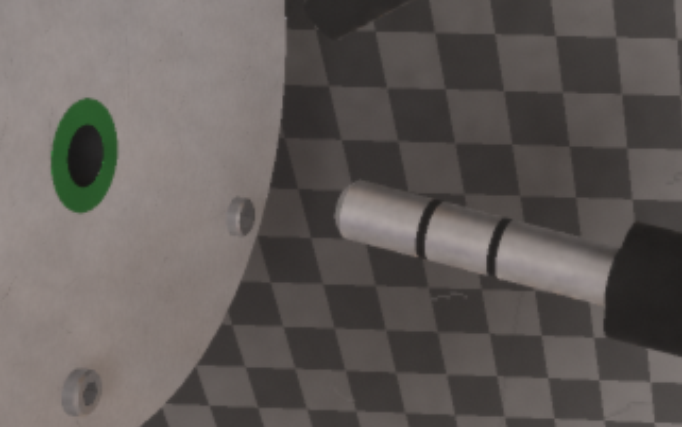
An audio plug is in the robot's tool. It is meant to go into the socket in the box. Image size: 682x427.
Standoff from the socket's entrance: 28 mm

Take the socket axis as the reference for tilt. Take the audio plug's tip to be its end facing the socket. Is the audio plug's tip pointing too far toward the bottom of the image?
No

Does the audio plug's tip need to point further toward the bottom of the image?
Yes
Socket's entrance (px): (85, 155)

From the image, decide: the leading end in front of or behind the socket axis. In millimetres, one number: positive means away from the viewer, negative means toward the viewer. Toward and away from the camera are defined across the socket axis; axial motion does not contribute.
-2

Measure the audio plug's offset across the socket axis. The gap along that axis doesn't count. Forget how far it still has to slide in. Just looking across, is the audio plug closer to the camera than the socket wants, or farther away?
closer

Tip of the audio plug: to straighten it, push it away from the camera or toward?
Toward

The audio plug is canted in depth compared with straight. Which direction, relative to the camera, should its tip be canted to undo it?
Toward the camera
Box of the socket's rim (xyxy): [66, 124, 103, 187]
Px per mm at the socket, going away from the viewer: 5.4
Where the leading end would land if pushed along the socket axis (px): (73, 168)
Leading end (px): (345, 207)
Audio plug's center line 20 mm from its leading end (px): (530, 255)
